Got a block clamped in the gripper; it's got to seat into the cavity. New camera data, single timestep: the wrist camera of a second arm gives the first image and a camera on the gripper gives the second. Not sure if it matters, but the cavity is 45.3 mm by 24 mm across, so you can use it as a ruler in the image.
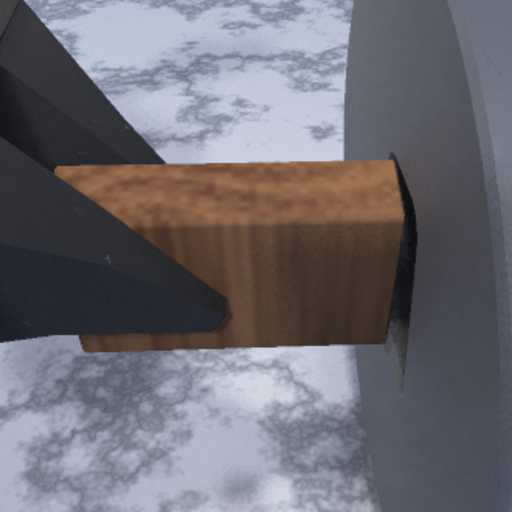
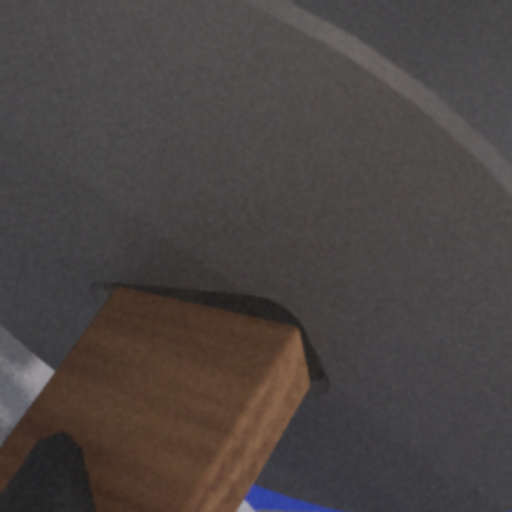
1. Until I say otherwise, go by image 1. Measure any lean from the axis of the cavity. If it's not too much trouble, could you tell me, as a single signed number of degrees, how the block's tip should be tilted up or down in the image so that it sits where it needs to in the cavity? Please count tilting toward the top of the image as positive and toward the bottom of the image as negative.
+2.9°

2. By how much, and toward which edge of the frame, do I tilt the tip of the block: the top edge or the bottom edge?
2.9° toward the top edge

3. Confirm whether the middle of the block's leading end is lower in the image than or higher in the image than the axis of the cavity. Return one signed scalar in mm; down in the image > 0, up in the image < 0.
-4.7

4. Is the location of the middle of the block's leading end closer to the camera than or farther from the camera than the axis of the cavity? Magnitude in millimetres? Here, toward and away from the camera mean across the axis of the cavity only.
Closer, 0.4 mm

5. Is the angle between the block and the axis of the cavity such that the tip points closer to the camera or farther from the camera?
Closer

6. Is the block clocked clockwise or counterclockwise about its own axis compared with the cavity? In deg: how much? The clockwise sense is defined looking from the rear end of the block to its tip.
Clockwise, 9.8 degrees

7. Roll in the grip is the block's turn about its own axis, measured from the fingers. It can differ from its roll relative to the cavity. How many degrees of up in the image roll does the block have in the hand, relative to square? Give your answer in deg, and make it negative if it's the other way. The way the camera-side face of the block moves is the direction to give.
-9.9
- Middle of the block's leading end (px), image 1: (390, 257)
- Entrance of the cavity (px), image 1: (395, 279)
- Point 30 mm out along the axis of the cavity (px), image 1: (248, 291)
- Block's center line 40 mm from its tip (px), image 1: (193, 261)
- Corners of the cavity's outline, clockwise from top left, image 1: (390, 152), (416, 221), (399, 398), (379, 323)
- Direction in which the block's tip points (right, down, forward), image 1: [1.00, -0.03, 0.05]
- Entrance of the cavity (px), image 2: (201, 336)
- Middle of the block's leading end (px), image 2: (210, 333)
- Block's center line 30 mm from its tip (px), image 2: (127, 460)
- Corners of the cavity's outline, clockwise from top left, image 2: (90, 286), (282, 306), (326, 393), (144, 358)
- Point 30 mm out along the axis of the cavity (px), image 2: (122, 463)
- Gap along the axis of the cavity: 0.8 mm
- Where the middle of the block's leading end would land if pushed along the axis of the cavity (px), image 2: (212, 330)
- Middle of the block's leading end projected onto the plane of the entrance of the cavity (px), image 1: (394, 256)

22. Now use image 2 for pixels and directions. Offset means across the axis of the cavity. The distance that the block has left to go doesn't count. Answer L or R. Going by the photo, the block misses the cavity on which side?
R
